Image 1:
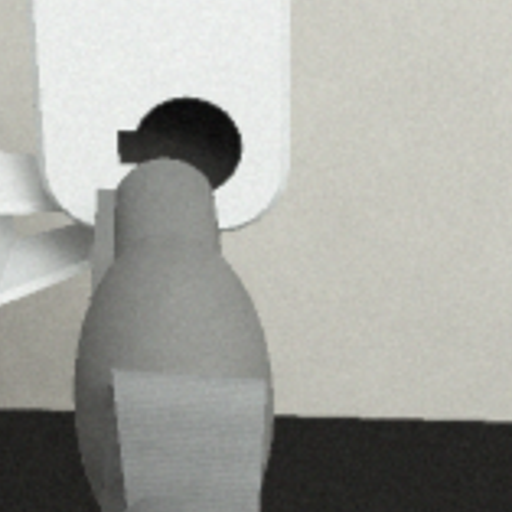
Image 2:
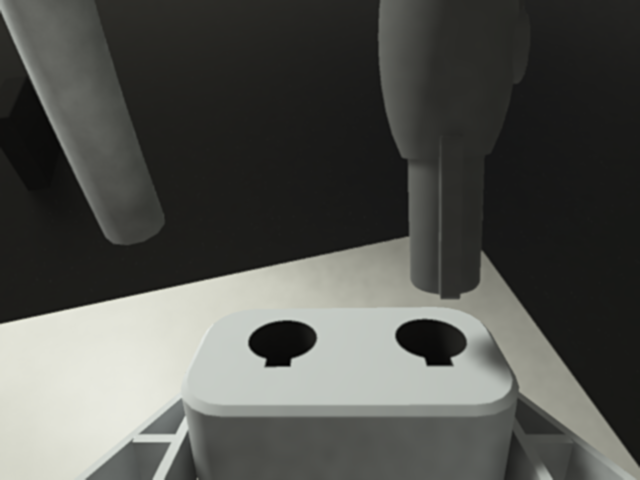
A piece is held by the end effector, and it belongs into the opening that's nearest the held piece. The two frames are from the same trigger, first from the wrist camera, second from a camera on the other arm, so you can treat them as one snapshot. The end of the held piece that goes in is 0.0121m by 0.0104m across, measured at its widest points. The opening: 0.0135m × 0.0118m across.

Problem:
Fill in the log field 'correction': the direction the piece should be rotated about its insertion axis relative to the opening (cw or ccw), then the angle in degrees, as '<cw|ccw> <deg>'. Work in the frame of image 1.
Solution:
ccw 6.3
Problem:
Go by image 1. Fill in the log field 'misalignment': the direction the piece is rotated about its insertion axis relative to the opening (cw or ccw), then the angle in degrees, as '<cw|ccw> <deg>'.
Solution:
cw 6.3
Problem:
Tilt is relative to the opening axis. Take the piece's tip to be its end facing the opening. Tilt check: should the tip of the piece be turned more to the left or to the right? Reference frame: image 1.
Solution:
right
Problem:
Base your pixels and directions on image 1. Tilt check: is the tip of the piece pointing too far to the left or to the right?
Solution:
left
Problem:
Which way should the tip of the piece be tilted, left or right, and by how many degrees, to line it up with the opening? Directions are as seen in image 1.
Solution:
Right, 4.7 degrees
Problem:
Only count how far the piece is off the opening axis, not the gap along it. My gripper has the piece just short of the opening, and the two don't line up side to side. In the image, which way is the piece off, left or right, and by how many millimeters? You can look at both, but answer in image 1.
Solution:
Left, 1.6 mm
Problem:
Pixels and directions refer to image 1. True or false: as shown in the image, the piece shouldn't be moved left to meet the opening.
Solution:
True
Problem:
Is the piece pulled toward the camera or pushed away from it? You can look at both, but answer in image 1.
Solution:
pushed
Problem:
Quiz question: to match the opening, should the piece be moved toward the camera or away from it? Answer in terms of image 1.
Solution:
Toward it
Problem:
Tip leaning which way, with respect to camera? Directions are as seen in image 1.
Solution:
Away from the camera.
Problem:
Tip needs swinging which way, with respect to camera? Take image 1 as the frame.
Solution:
Toward the camera.
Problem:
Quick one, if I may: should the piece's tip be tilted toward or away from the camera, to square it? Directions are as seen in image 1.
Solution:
Toward
